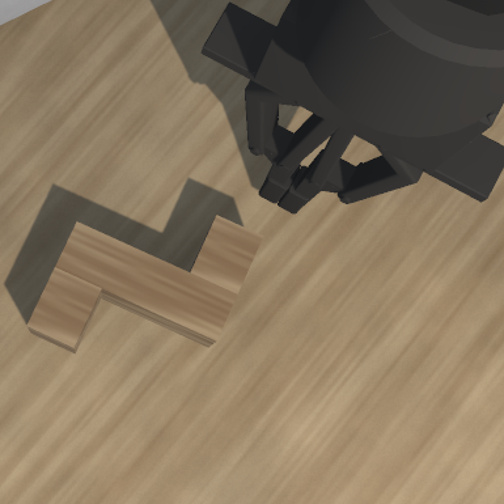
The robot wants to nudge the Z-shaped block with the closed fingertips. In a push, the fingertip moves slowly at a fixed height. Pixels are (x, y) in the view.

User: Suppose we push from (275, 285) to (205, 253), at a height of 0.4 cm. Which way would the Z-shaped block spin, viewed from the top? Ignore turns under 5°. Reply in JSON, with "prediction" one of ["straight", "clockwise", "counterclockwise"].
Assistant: {"prediction": "counterclockwise"}
